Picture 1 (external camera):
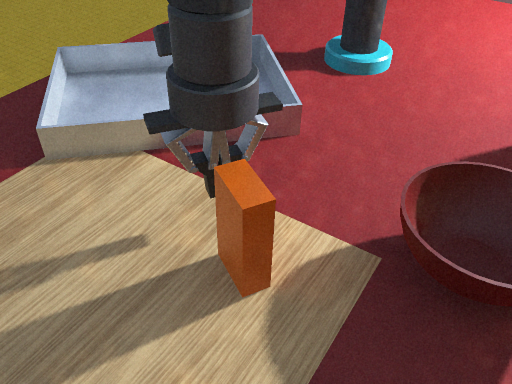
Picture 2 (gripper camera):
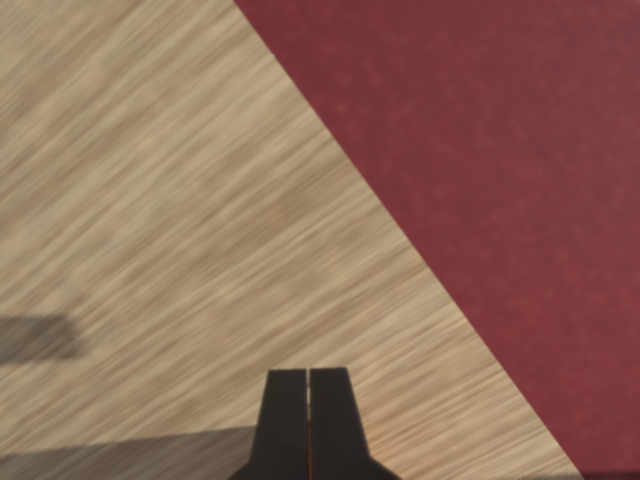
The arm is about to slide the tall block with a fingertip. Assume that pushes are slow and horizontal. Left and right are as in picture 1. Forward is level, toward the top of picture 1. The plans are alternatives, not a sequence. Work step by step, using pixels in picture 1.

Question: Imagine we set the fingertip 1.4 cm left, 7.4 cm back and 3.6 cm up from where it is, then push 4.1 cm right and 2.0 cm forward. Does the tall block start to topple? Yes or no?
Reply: Center of mass: [243, 229]
Path: [186, 223] to [251, 203]
The push is 6.6 cm up, and the edge of the base is 1.1 cm past the center of mass.
Tipping takes table friction over about 0.2, and most tables have more.
Answer: Yes

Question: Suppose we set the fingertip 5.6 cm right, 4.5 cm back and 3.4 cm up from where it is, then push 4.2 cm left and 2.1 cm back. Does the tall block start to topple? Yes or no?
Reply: Center of mass: [243, 229]
Path: [292, 197] to [230, 217]
The push is 6.4 cm up, and the edge of the base is 1.2 cm past the center of mass.
Tipping takes table friction over about 0.2, and most tables have more.
Answer: Yes
